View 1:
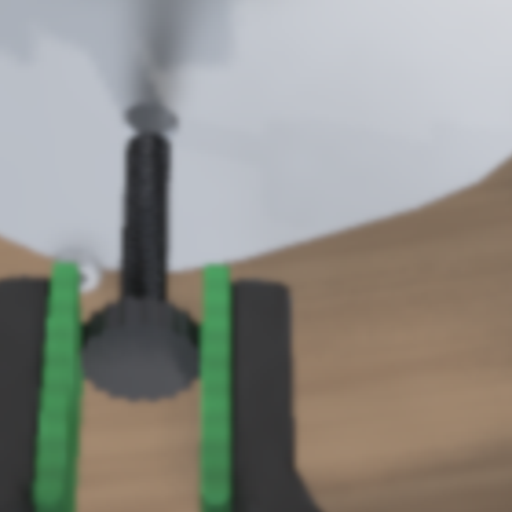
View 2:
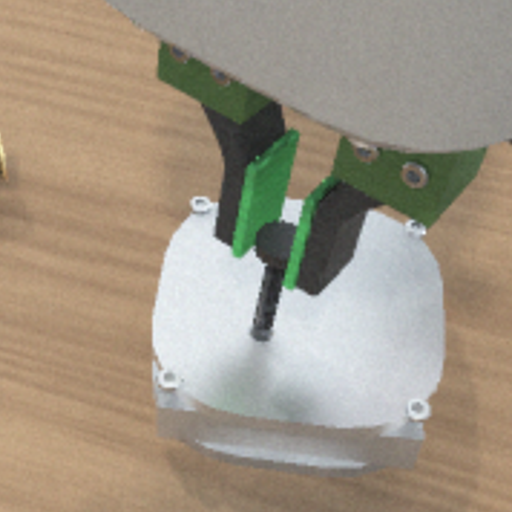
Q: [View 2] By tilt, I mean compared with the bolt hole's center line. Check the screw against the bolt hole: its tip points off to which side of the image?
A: Left
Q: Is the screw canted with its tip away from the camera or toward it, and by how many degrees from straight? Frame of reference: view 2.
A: Tip toward the camera, 2°
